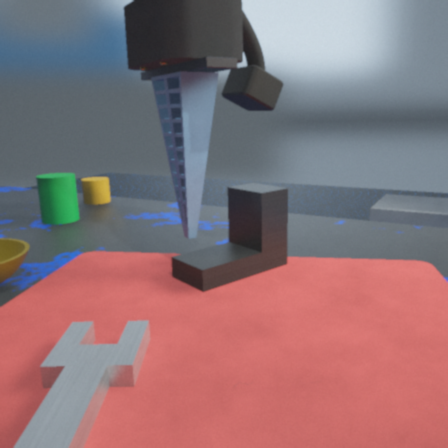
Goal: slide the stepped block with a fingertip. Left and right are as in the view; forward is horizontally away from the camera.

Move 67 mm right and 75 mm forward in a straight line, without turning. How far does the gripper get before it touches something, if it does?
About 36 mm
